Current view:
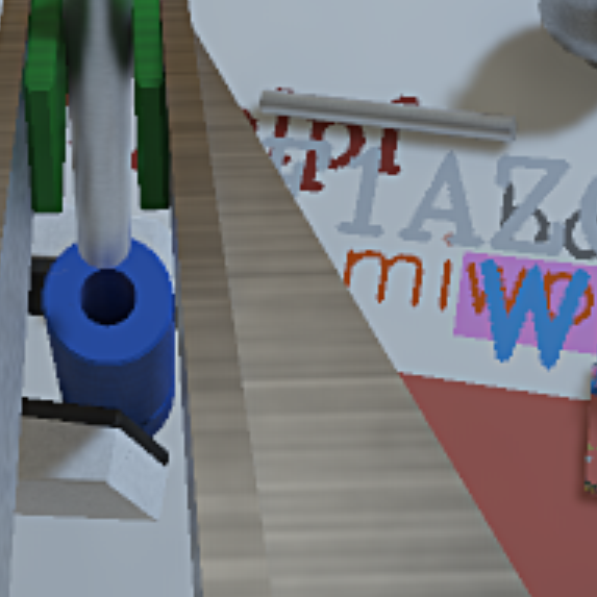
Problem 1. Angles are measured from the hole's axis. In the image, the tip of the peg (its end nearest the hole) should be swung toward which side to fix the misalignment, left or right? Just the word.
right

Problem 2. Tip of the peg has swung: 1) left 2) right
1

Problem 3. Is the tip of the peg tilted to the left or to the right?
The tip is tilted to the left.

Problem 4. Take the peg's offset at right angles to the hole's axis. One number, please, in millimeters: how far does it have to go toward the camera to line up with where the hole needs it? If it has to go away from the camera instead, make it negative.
+1.8 mm

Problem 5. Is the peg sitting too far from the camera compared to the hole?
Yes

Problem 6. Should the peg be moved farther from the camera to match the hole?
No
